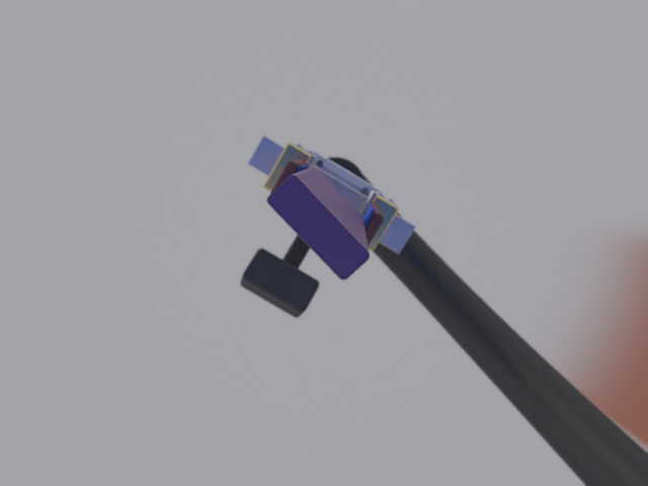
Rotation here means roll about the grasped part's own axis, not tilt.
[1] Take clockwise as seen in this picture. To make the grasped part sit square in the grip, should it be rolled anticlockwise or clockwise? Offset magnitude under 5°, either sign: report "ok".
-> Anticlockwise

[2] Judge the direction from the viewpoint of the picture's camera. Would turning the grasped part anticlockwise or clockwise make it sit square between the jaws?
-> Anticlockwise

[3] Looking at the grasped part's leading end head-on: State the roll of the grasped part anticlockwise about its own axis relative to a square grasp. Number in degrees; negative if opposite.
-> -16

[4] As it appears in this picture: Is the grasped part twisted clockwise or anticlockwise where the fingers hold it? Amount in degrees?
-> Clockwise, 16°
